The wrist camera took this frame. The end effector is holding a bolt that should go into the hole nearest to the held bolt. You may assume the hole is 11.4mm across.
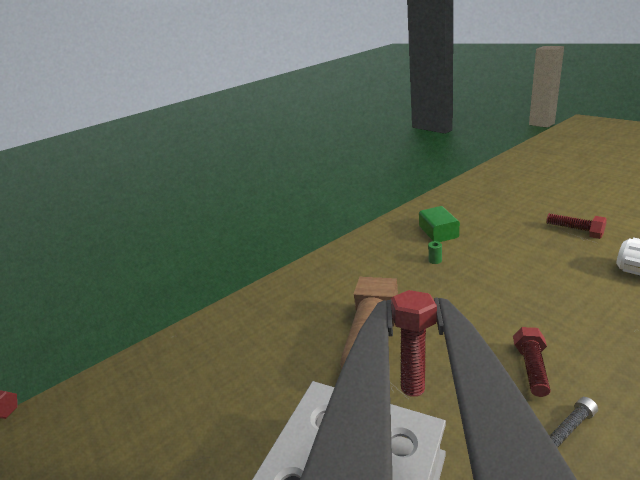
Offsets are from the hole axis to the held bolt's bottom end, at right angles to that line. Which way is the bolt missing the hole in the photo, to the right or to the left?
It's missing it to the right.

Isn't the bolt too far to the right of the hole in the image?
Yes

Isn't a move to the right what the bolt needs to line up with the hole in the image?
No

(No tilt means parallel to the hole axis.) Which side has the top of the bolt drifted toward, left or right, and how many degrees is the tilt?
Right, 3.1°

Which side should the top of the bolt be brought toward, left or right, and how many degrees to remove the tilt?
Left, 3.1°

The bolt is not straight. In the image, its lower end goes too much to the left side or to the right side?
left

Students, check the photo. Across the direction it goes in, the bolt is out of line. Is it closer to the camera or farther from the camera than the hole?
Farther

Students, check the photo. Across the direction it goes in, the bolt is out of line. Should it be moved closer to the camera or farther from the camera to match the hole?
Closer

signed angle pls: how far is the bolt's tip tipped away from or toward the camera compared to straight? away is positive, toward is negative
-9.0°

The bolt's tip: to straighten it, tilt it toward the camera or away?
Away, by 9.0°.
